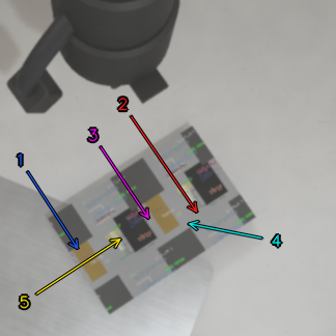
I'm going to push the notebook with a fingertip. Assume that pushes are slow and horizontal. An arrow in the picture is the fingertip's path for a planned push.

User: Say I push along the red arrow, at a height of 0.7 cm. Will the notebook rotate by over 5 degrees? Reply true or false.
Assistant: true
